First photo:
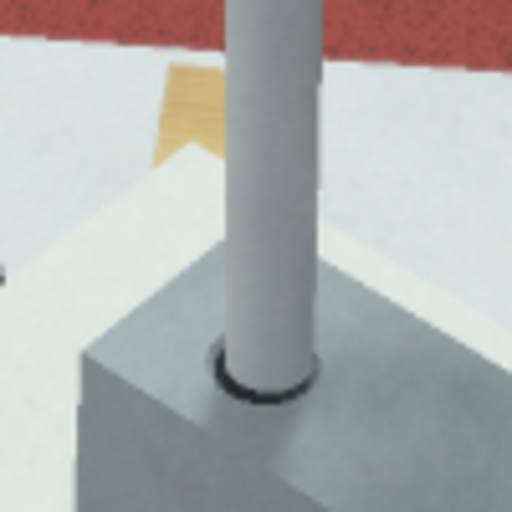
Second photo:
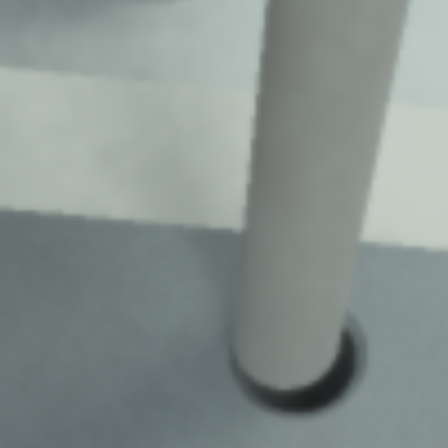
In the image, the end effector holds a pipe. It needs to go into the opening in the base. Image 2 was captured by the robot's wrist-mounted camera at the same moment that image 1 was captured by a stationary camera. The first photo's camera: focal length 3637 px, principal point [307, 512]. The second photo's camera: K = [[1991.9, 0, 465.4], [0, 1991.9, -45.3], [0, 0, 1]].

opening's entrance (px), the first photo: [263, 364]
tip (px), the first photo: [269, 361]
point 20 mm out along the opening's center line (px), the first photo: [274, 251]
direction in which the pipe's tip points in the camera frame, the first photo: [-0.02, 0.71, 0.70]
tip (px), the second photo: [285, 338]
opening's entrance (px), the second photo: [299, 354]
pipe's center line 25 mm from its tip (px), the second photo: [302, 230]
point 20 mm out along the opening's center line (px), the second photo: [298, 270]
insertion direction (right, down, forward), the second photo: [-0.06, 0.58, 0.81]
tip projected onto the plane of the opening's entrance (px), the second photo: [285, 346]
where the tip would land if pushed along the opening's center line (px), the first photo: [268, 372]
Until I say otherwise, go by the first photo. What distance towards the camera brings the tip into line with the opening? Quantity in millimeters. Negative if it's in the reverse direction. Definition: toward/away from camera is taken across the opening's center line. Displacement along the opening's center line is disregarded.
-1.5
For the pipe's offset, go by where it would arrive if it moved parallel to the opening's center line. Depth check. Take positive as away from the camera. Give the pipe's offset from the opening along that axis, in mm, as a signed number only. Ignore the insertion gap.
-1.5
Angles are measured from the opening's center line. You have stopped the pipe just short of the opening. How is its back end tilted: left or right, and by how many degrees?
Left, 4°
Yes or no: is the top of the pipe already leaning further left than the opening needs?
yes
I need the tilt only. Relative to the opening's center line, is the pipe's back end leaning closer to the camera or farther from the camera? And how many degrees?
2° farther
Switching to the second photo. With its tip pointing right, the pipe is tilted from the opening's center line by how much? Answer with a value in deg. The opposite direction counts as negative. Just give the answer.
-4
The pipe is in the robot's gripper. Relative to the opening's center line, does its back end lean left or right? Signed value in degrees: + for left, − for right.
-4
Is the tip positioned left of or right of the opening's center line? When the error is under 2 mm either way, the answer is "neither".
neither
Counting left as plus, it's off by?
1.4 mm
